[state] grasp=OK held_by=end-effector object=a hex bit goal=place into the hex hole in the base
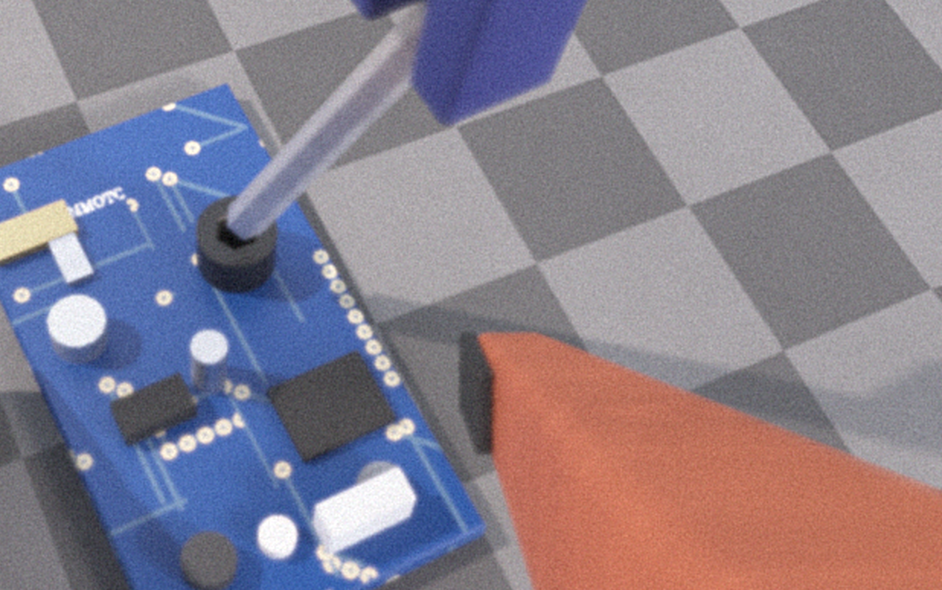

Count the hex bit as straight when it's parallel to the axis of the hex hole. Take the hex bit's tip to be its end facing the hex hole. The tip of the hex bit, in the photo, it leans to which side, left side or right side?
left

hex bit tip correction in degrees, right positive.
20

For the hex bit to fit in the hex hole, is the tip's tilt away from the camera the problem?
Yes

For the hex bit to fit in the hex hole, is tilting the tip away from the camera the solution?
No

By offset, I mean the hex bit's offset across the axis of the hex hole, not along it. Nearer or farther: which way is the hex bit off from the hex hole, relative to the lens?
Nearer

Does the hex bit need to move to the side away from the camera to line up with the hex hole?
Yes

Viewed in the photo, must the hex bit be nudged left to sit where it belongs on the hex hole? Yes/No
Yes

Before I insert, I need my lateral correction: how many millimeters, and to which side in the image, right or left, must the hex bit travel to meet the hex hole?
0.7 mm, left

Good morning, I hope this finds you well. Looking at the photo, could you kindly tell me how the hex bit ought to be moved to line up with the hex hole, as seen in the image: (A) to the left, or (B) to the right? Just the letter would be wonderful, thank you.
A
